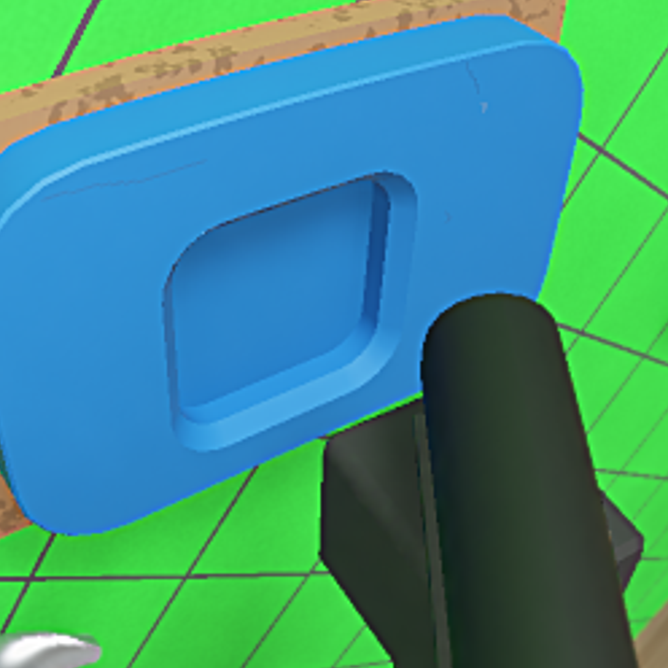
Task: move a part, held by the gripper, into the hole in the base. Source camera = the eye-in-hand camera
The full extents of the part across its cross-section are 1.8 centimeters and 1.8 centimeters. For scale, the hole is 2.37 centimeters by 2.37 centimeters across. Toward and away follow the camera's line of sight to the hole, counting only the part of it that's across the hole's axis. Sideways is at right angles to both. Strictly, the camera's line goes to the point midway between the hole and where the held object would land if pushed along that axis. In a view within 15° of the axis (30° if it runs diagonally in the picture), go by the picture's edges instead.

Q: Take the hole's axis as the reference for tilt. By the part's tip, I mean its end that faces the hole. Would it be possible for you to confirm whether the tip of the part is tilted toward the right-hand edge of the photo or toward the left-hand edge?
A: It is tilted toward the right-hand edge.

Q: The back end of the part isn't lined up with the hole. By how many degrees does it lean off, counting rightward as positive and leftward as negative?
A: -3°

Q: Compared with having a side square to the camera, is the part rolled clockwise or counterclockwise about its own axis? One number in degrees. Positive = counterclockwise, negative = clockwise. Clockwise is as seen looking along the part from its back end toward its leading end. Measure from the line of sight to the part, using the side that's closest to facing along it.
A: -28

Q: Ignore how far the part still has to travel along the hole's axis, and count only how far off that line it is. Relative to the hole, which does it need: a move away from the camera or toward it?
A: toward

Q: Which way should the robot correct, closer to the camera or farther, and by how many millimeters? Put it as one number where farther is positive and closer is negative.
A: -6.7 mm
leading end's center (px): (400, 464)
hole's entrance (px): (295, 317)
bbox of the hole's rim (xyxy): [179, 179, 406, 449]
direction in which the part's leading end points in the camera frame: [-0.49, -0.66, 0.58]
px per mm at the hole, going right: 10.5
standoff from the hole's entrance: 15.6 mm
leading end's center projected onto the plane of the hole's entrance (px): (307, 364)
